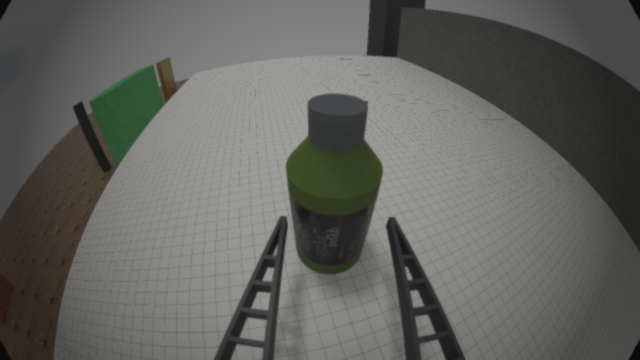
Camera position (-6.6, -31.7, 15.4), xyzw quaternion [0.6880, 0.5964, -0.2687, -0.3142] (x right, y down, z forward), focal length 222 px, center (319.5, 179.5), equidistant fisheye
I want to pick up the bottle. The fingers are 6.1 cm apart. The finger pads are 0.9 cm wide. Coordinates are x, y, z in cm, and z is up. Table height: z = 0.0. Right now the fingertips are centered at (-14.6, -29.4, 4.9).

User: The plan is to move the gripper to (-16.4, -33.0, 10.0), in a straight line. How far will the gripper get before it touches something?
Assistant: About 1.8 cm
